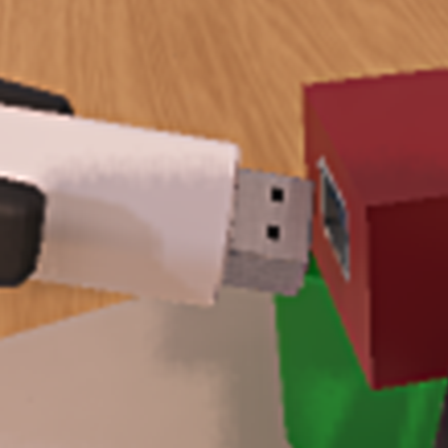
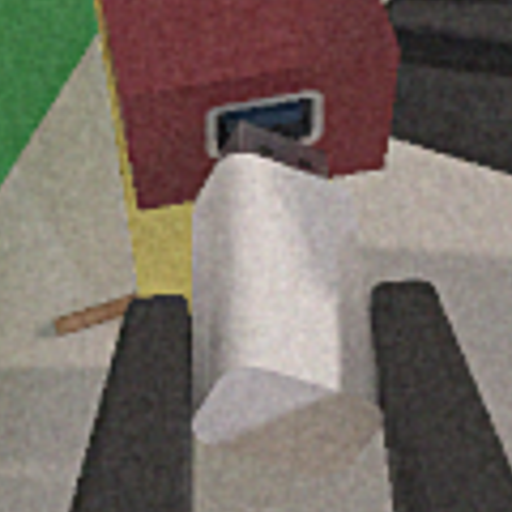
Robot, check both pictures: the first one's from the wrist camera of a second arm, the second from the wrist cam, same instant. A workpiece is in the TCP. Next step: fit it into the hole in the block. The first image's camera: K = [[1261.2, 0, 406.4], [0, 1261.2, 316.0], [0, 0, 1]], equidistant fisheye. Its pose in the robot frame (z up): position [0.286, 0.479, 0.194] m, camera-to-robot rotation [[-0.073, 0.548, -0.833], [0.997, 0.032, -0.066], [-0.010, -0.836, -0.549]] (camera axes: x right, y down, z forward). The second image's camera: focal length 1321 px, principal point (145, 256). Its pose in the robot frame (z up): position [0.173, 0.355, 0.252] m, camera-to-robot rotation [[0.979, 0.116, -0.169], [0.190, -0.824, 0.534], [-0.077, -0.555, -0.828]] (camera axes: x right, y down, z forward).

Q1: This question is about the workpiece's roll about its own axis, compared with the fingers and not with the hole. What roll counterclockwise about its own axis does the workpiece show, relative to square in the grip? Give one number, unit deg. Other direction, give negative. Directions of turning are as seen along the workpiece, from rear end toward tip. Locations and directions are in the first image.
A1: -28.5
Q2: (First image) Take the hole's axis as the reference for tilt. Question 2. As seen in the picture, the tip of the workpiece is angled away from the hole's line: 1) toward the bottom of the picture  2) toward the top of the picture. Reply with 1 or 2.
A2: 1
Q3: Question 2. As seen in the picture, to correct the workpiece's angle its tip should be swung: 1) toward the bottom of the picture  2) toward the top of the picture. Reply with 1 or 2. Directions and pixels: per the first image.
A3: 2
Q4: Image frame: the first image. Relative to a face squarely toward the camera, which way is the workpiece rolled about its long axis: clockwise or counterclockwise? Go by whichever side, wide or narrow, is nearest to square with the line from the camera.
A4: Counterclockwise
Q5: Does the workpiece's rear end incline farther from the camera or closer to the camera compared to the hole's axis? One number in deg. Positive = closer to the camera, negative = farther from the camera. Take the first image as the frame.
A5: -0.9
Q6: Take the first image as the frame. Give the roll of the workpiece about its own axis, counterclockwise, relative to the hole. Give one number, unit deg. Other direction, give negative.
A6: -27.4
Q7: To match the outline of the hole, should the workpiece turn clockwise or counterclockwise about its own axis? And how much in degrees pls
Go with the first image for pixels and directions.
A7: 27.4 degrees counterclockwise
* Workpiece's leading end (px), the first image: (306, 238)
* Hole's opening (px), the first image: (334, 217)
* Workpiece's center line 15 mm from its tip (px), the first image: (180, 217)
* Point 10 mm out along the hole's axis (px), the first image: (250, 229)
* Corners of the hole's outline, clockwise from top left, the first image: (321, 164), (345, 211), (347, 273), (324, 222)
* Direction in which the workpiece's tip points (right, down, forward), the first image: [0.96, 0.15, 0.22]
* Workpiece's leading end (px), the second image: (270, 157)
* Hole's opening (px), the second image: (264, 125)
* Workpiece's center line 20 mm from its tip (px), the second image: (276, 263)
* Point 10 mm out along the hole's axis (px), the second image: (281, 188)
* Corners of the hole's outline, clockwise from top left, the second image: (215, 113), (313, 96), (312, 137), (217, 153)
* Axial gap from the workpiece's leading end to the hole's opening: 3.4 mm
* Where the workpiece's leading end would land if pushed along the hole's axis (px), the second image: (264, 137)
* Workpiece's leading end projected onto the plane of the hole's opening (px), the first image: (335, 234)
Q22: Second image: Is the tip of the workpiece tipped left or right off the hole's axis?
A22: Right
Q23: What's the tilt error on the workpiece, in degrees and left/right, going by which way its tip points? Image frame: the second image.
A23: 6.8° right
